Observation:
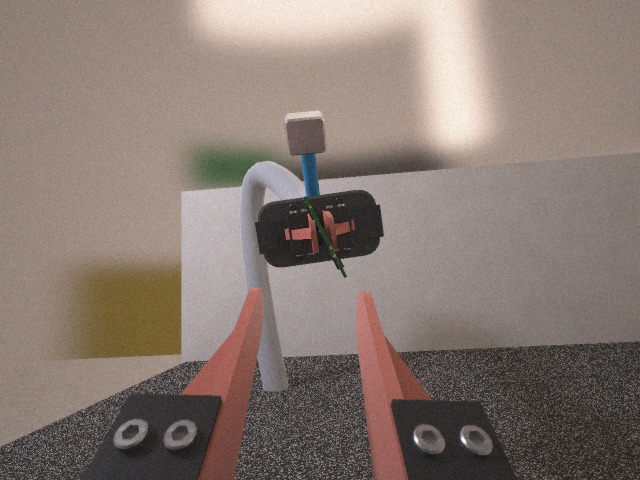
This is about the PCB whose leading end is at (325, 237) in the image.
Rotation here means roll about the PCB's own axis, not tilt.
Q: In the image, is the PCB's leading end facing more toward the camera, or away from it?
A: Toward
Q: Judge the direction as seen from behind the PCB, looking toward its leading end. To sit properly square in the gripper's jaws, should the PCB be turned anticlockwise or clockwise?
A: Anticlockwise
